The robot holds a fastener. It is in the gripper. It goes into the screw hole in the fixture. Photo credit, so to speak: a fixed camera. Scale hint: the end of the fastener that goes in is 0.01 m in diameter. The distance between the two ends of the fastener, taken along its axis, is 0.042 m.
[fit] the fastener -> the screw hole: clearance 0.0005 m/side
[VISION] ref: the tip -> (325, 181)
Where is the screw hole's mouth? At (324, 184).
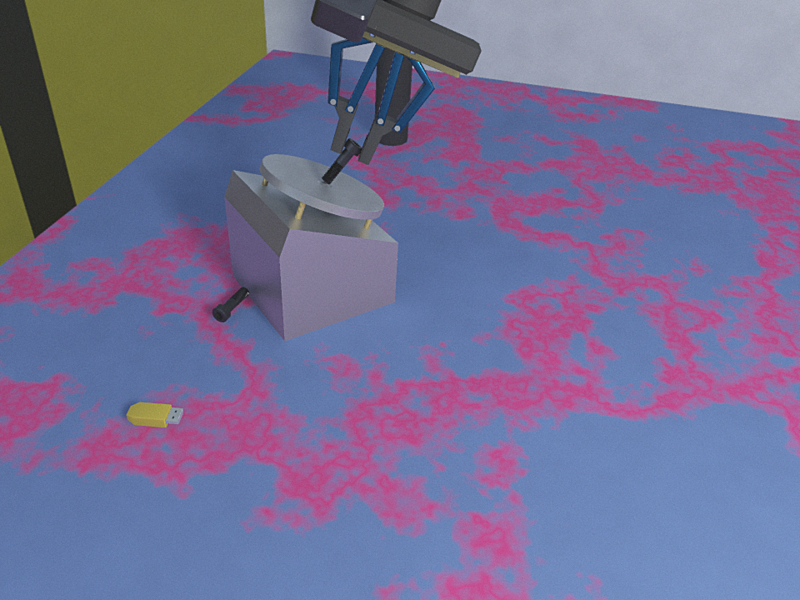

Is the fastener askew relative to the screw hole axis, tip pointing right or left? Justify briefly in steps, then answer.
Tip at (325, 181)
30 mm back along its center line: (347, 154)
If it were straight, that would be at (337, 149)
The difference has a component of 10.9 px right
At about 1.18 px/mm, that's 10.9 / 1.18 = 9.2 mm
Its tail end leans asin(9.2 / 30) = 18° that way, so its tip points left
Final answer: left
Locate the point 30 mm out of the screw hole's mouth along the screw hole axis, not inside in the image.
(336, 152)
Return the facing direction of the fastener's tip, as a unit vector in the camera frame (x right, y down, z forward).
[-0.64, 0.71, 0.29]
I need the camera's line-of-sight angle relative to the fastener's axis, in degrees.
76 degrees
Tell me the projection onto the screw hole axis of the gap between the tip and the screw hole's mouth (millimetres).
3.0 mm
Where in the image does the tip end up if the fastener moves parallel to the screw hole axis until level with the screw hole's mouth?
(324, 184)
